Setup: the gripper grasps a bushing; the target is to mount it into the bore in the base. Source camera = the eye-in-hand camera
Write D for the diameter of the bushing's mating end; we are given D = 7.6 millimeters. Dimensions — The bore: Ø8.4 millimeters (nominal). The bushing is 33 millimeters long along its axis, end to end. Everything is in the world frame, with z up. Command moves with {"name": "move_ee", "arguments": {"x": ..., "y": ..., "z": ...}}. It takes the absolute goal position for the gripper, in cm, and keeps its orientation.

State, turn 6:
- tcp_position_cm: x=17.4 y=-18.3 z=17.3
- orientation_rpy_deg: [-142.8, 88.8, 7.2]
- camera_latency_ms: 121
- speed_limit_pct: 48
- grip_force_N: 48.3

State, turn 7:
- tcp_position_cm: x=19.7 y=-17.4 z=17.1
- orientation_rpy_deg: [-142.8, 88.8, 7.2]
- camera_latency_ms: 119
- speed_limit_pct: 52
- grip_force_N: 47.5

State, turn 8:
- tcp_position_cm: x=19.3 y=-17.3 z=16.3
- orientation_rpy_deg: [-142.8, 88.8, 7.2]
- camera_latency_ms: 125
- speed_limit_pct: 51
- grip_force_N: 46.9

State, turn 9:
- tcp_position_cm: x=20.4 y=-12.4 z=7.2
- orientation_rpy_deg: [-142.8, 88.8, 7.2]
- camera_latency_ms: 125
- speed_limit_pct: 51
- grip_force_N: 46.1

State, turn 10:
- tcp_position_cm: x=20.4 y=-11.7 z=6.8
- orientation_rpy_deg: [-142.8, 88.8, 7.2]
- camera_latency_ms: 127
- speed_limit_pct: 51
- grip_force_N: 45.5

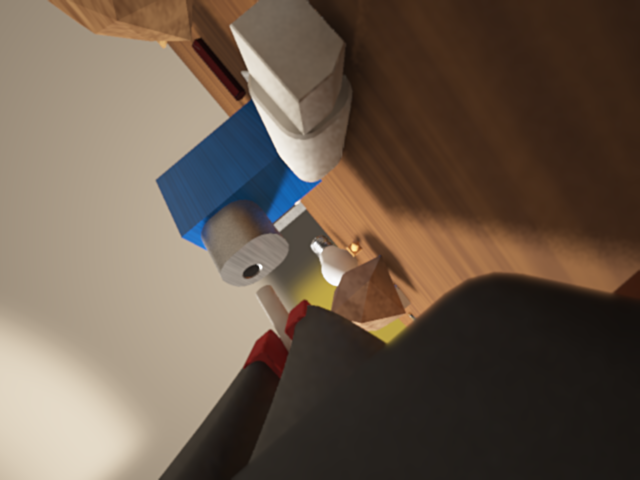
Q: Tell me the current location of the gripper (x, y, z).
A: x=20.4 y=-11.7 z=6.8
